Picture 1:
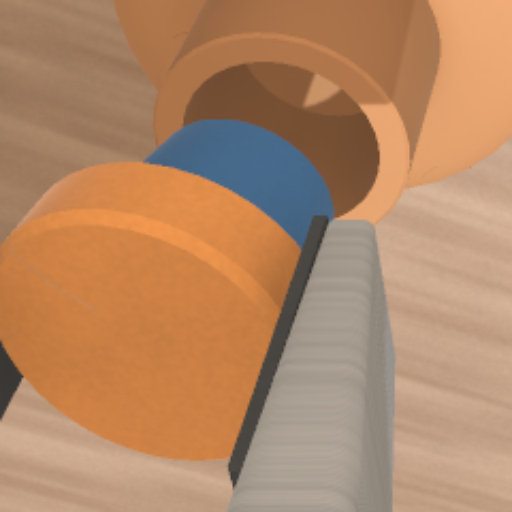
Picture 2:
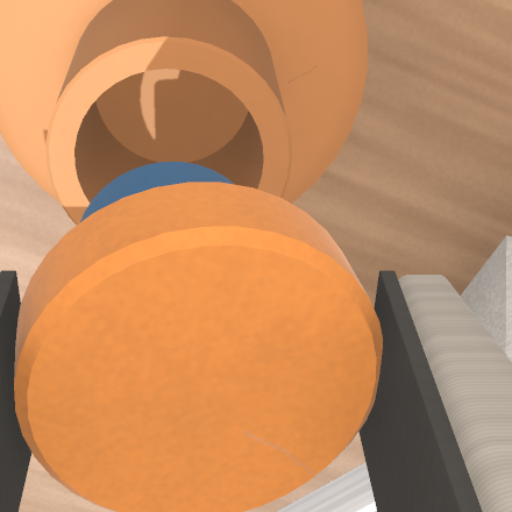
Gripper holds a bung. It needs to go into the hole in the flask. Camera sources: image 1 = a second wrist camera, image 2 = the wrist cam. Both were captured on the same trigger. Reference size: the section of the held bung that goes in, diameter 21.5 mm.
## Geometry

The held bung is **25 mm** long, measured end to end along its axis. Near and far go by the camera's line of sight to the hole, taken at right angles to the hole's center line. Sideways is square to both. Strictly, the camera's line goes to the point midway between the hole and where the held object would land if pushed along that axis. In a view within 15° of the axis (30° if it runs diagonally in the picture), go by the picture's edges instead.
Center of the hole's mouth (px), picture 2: (169, 162)

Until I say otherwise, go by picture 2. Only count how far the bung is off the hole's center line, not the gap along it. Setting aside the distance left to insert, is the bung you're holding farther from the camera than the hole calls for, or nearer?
Farther

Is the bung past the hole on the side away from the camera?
Yes
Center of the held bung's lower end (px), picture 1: (245, 197)
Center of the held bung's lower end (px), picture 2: (168, 246)
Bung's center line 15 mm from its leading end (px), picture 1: (185, 285)
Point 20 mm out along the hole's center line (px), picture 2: (164, 249)
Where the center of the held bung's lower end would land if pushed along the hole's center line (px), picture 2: (171, 186)
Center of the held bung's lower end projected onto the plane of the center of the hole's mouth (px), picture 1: (275, 123)
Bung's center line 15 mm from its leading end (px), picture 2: (188, 329)
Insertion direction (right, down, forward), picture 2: [0.00, -0.56, 0.83]
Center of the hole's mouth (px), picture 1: (281, 146)

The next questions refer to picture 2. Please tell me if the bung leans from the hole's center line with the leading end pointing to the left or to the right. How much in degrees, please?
8 degrees left

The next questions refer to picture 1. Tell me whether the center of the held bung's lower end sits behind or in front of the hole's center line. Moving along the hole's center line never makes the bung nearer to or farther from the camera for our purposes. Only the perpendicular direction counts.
In front
